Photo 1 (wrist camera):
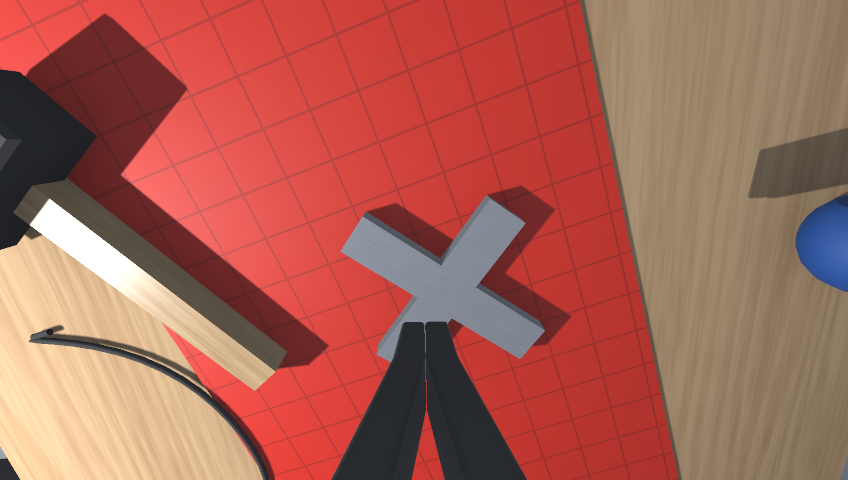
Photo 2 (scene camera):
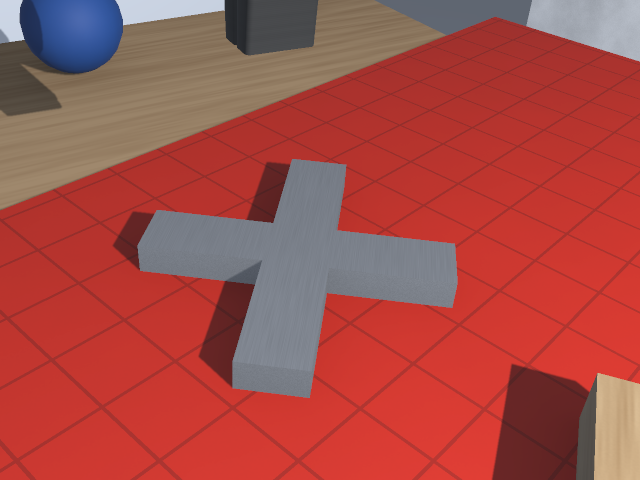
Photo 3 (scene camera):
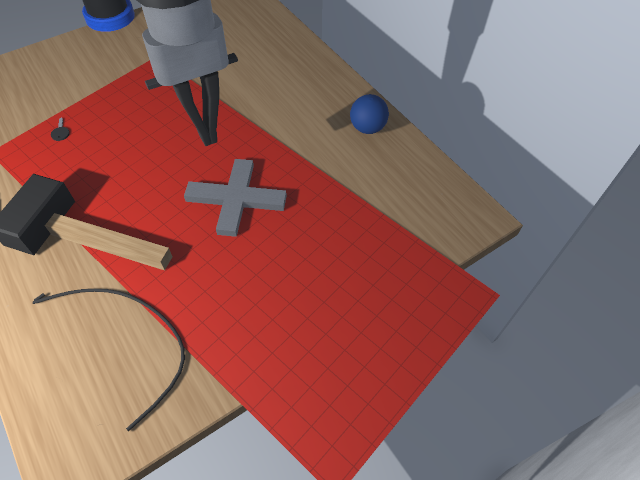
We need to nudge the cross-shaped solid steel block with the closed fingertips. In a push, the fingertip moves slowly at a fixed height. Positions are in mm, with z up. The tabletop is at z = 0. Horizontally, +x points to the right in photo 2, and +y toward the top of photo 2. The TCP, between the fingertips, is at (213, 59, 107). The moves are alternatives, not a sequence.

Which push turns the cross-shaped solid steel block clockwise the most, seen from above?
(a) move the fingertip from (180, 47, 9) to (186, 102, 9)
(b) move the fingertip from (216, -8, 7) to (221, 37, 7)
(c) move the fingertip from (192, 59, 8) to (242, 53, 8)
(a)
